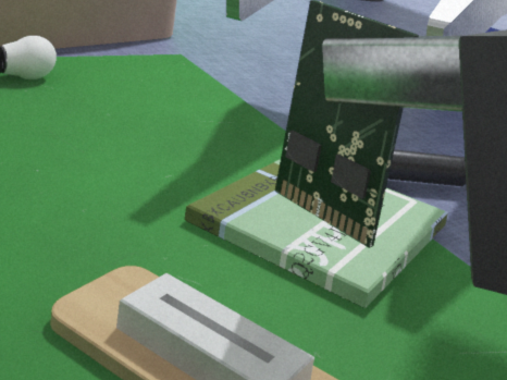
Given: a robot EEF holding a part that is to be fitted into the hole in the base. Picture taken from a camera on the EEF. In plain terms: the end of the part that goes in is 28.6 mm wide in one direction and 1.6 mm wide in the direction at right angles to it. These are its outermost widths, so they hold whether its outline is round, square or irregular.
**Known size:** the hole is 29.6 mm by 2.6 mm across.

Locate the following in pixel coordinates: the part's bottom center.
(321, 217)
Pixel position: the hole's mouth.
(214, 326)
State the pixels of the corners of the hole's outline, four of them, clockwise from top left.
(158, 298), (167, 293), (275, 356), (267, 363)
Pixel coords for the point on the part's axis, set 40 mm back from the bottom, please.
(355, 47)
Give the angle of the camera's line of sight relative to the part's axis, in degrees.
63°
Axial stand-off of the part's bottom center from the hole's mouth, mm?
20.5 mm
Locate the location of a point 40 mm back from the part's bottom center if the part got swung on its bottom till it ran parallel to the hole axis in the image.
(350, 46)
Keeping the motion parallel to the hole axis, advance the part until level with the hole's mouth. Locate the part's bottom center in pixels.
(307, 300)
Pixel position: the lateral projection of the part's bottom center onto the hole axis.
(227, 236)
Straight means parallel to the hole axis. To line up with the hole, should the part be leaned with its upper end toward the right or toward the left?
Its upper end should be leaned toward the left.
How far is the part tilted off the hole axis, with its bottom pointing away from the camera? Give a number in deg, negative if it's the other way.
0
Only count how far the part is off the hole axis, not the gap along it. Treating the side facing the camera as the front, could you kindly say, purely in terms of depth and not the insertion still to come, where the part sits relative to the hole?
Behind it
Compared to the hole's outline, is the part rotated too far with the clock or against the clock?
with
